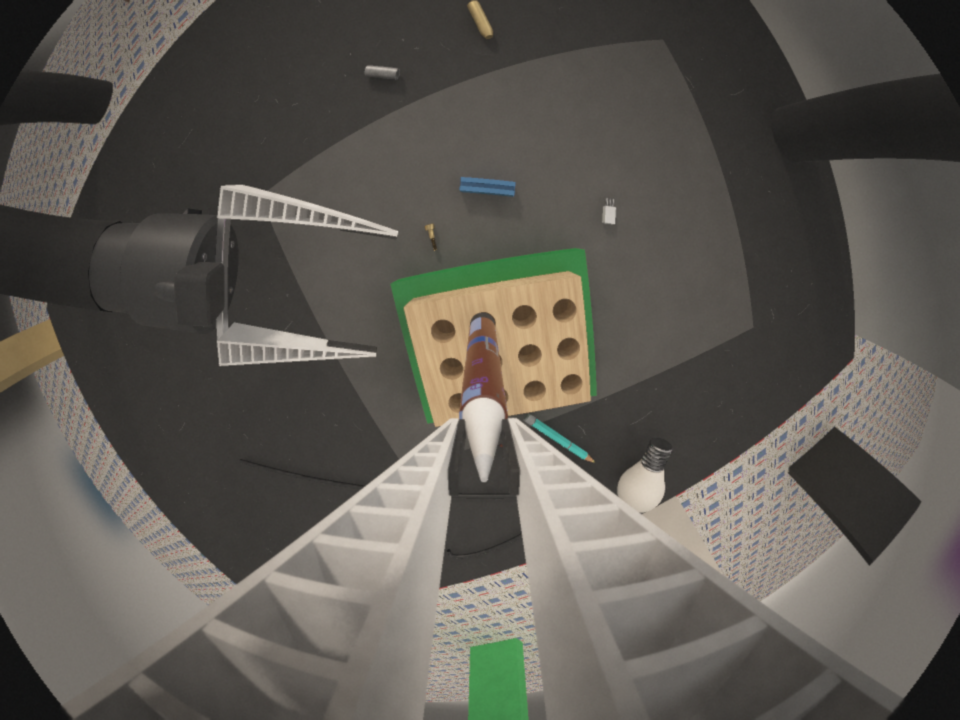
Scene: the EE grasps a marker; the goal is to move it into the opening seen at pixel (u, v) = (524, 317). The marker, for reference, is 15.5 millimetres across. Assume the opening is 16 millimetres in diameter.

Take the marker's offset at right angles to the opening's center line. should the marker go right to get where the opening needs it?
yes

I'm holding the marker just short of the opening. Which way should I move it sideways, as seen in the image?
Right.

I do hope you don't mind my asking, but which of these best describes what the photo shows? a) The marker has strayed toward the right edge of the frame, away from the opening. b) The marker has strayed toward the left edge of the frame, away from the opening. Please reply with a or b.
b

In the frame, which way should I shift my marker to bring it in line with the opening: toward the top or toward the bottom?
top
